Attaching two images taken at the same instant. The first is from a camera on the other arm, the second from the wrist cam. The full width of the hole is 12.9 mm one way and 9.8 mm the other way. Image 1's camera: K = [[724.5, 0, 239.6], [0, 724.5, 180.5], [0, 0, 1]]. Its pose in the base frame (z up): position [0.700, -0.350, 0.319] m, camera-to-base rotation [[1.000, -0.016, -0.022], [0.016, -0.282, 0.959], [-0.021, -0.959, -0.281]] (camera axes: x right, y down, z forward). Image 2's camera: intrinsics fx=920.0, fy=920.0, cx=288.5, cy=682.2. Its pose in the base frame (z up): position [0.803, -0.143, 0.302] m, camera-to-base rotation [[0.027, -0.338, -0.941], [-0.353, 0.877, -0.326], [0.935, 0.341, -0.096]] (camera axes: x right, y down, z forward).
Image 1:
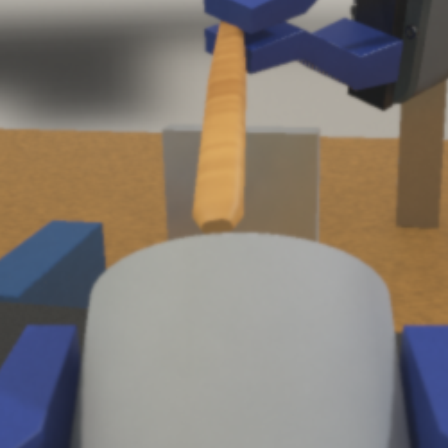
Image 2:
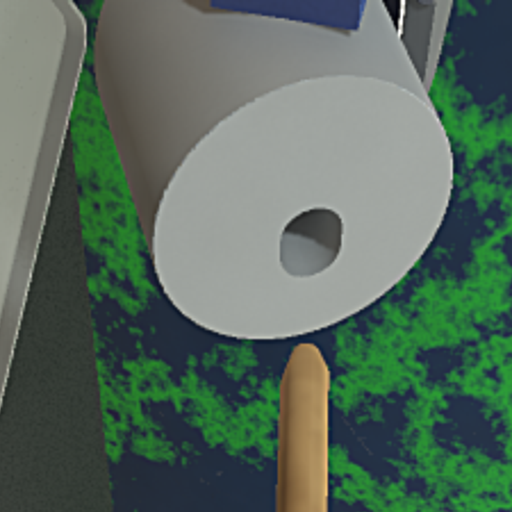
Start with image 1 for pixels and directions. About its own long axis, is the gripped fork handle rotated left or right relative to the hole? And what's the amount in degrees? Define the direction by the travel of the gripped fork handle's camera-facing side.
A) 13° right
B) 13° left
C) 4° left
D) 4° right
B
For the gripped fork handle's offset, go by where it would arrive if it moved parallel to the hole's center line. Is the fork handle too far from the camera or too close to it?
Too far from the camera, by 6.9 mm.
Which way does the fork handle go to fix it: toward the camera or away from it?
Toward the camera, 6.9 mm.
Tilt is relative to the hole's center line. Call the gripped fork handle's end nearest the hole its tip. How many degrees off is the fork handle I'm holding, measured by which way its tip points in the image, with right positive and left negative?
-2°
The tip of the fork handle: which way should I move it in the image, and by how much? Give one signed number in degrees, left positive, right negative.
-2°
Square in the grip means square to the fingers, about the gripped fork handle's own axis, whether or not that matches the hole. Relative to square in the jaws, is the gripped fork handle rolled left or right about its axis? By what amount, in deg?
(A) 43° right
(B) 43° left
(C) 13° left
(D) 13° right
C
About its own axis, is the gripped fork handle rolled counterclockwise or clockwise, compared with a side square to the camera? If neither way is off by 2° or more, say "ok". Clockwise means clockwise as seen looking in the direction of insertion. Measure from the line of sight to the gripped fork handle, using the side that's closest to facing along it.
clockwise
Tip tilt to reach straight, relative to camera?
18° away from the camera.
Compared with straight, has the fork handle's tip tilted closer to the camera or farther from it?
Closer to the camera.
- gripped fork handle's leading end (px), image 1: (217, 227)
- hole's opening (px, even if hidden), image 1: (218, 307)
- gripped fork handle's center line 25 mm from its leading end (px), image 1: (222, 150)
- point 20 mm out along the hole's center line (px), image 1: (220, 200)
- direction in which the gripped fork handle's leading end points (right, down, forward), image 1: [-0.02, 0.58, -0.81]
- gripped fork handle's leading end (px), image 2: (304, 356)
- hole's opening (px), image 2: (311, 243)
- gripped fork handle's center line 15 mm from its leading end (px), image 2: (302, 444)
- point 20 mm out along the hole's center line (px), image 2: (352, 348)
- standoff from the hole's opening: 18.9 mm
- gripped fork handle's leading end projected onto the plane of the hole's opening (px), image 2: (267, 257)
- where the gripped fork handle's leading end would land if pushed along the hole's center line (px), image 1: (214, 326)
